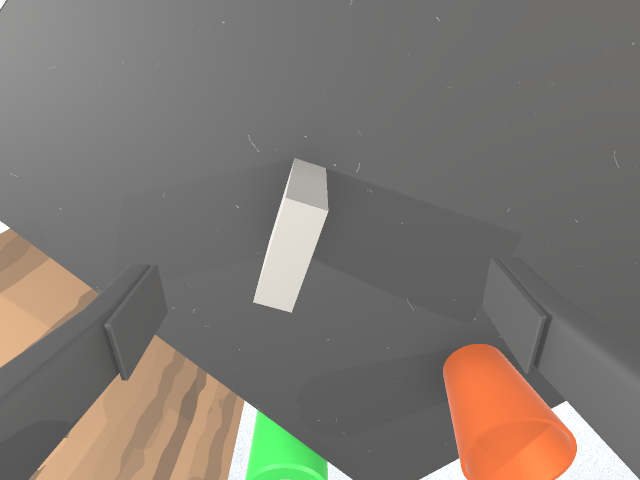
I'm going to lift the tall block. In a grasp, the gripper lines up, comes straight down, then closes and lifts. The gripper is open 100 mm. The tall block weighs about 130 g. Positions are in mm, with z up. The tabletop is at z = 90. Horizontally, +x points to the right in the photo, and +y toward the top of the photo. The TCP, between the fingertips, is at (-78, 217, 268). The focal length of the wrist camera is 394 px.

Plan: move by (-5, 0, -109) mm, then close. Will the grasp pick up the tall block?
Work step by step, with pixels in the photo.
Open fingertips: (224, 183) and (402, 180)
Their height above the table: 69 mm
Way in: clear.
The fingers overlap it by 18 mm from their tips.
They only catch its edge, so the first finger pushes it aside.
Answer: No.

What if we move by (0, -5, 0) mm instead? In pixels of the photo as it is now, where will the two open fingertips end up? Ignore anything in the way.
(166, 302) and (482, 296)

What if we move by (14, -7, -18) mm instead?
(222, 278) and (501, 273)

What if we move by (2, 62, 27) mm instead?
(60, 78) and (615, 64)

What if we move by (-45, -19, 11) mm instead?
(13, 360) and (339, 354)

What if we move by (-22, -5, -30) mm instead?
(136, 257) and (395, 252)

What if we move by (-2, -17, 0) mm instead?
(166, 333) and (470, 327)

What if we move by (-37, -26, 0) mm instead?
(67, 354) and (362, 349)
